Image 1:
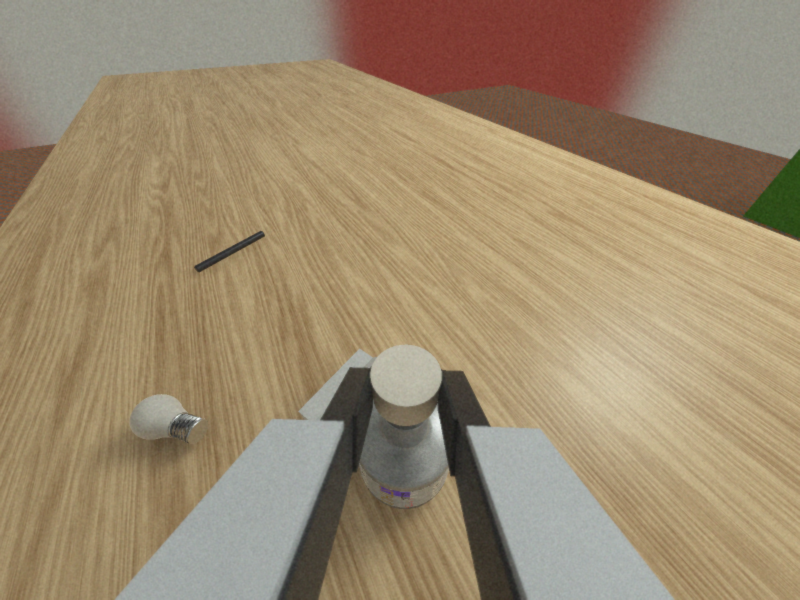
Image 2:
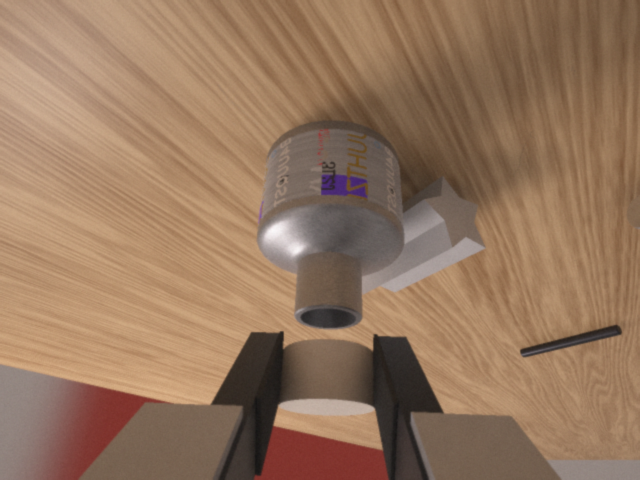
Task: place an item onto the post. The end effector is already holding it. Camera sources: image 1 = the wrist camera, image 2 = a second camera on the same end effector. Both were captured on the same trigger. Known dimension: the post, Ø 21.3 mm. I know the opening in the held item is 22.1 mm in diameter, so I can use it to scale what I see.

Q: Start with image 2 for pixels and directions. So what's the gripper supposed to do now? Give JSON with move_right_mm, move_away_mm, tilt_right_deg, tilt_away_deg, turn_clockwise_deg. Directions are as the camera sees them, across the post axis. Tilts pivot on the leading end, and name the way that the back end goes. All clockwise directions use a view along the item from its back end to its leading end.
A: {"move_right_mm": -0.2, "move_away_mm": 0.0, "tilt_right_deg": 0, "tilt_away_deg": 0, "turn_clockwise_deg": 0}
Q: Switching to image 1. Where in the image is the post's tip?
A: (405, 406)
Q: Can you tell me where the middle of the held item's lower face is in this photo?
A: (405, 394)
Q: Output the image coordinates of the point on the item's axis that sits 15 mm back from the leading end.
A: (406, 374)
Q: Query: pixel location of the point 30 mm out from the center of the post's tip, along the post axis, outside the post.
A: (406, 367)
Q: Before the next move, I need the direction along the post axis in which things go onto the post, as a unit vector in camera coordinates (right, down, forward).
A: [0.00, 0.72, 0.70]
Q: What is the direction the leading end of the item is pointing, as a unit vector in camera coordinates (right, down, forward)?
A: [0.00, 0.72, 0.70]
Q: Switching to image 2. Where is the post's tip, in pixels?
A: (328, 318)
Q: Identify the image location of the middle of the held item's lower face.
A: (327, 352)
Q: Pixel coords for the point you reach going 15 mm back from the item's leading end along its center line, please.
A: (326, 405)
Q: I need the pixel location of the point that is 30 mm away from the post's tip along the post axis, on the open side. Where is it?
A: (325, 422)
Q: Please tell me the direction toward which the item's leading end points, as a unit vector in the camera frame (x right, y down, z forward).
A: [0.04, -0.86, 0.51]
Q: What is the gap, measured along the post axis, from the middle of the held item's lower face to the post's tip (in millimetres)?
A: 10.5 mm
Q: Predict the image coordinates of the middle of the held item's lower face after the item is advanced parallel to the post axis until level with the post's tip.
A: (328, 318)
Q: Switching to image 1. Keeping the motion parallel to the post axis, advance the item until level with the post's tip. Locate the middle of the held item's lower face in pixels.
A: (405, 406)
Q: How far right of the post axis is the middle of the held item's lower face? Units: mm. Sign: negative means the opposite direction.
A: -0.2
